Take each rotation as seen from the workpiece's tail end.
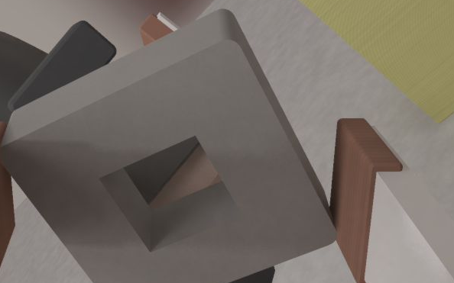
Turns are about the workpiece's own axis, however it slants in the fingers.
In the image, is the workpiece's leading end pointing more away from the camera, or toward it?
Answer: Away
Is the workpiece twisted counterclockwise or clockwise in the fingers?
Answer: Counterclockwise
